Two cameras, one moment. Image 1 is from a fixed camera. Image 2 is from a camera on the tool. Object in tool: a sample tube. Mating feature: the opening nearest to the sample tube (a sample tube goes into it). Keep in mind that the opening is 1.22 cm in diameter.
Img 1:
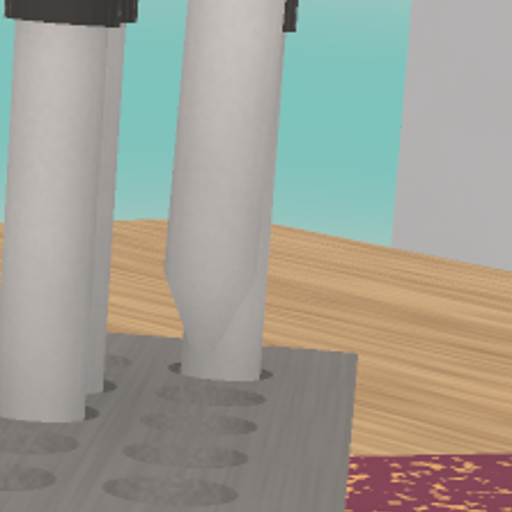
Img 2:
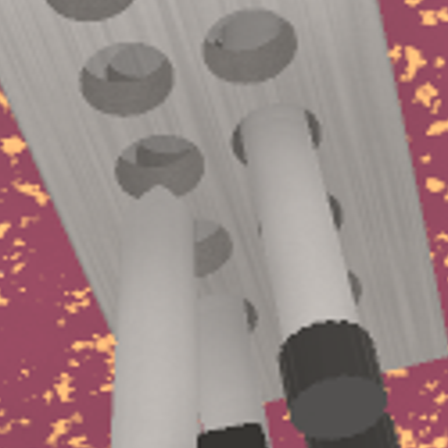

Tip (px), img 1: [202, 349]
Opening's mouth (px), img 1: [198, 423]
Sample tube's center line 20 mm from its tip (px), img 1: [220, 161]
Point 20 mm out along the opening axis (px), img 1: [212, 229]
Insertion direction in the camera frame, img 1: [-0.09, 0.98, 0.19]
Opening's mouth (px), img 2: [160, 169]
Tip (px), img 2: [159, 192]
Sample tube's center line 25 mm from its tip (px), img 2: [157, 298]
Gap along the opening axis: 8.1 mm
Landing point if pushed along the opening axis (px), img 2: [153, 152]
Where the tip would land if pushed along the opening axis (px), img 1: [196, 429]

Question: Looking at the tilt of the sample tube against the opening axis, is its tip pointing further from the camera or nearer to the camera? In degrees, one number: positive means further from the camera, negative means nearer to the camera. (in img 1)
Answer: 14

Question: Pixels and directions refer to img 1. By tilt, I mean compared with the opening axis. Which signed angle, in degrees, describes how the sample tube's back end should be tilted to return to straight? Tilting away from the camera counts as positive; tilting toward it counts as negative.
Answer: +14°

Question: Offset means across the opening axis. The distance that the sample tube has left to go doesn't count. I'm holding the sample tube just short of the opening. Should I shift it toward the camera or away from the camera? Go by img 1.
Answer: I should shift it away from the camera.

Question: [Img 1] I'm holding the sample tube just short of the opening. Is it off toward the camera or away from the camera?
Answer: It's off toward the camera.

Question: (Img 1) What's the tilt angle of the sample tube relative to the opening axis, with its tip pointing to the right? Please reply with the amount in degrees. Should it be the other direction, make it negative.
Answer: -1

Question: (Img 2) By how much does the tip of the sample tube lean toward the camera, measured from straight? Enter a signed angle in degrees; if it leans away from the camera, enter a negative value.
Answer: -13°

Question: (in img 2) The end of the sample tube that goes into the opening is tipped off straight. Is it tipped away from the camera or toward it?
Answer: away
